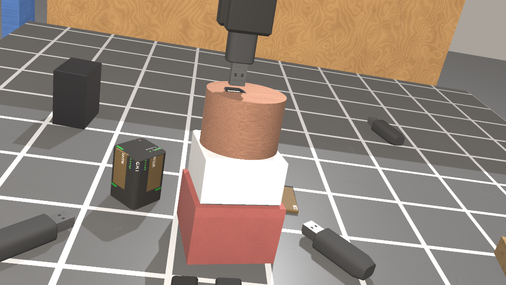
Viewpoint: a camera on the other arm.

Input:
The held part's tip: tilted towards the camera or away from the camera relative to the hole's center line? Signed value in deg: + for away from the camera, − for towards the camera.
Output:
0
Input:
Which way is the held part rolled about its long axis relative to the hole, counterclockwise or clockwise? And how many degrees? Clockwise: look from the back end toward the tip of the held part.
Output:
Can't tell exactly from this view: probably between 12° clockwise and 18° counterclockwise. I'd look again from closer, or from another side.
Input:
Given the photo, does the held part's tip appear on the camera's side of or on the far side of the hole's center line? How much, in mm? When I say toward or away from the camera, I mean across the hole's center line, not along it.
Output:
Unclear from this view: probably between 2.0 mm to the camera's side and 8.0 mm to the far side. I'd look again from closer, or from another side.
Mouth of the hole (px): (234,89)
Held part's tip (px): (235,84)
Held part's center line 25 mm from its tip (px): (242,35)
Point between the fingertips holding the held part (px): (242,30)
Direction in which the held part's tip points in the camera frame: [-0.15, 0.93, 0.33]
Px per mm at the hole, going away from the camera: 0.4
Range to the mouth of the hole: 26.9 cm
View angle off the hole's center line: 77°
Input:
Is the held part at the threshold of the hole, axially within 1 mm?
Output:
No
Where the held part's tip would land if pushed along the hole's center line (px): (234,89)
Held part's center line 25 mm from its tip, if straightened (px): (242,35)
